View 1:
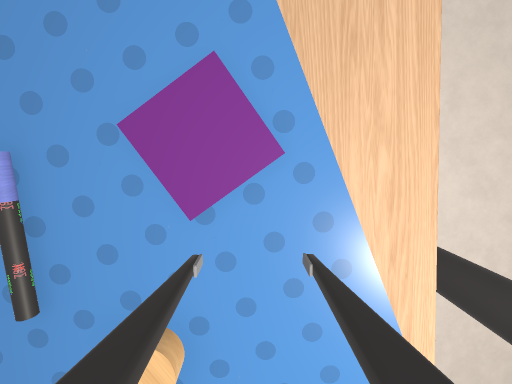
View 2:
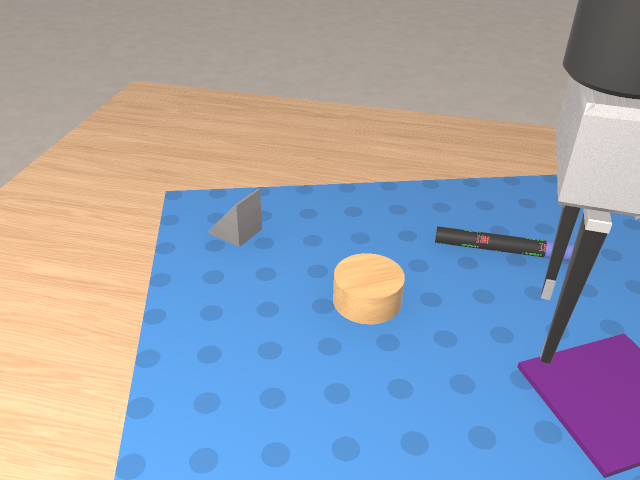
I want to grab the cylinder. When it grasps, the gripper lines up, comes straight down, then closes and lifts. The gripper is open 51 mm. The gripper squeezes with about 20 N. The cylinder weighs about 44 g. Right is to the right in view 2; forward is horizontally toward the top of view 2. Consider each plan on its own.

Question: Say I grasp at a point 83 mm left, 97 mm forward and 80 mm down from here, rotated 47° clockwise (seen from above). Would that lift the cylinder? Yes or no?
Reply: No

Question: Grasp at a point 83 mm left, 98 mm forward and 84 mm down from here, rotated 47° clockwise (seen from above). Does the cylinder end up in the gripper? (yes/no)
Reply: no

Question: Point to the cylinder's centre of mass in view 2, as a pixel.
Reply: (368, 287)

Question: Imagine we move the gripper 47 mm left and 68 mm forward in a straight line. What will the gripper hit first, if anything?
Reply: Nothing
